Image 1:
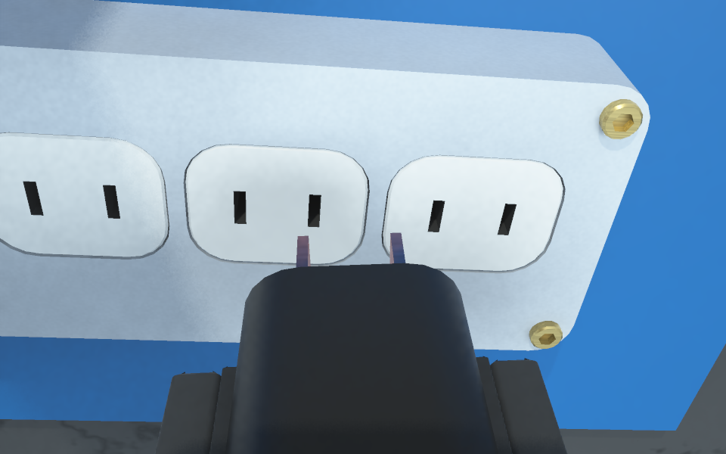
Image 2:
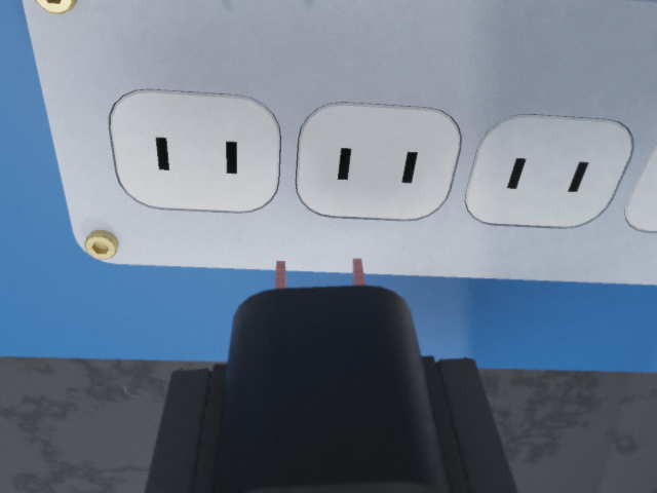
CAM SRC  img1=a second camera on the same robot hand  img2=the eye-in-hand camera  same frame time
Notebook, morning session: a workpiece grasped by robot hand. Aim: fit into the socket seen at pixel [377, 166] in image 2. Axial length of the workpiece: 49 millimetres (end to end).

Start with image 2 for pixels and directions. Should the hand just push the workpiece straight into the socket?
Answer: No. Twist the workpiece 5.5° clockwise, as seen from its back end. Move the workpiece 13 mm right and 7 mm to the near side. Then slide it straight in.
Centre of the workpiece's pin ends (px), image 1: [349, 250]
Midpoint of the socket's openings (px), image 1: [277, 209]
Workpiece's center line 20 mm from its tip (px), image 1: [355, 357]
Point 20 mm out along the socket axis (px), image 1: [270, 287]
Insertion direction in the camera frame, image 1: [-0.05, -0.60, 0.80]
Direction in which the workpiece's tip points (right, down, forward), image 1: [-0.05, -0.60, 0.80]
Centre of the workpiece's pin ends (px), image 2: [319, 272]
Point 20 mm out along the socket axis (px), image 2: [390, 225]
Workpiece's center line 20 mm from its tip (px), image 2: [323, 362]
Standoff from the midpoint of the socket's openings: 22 mm
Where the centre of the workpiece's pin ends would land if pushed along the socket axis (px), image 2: [315, 203]
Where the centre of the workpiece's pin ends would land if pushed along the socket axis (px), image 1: [345, 167]
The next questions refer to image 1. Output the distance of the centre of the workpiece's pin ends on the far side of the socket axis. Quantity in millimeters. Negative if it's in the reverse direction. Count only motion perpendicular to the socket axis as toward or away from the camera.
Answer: -9
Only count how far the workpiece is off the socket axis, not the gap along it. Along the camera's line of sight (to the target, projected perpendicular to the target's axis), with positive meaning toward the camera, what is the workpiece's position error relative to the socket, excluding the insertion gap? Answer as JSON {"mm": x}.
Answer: {"mm": 9}
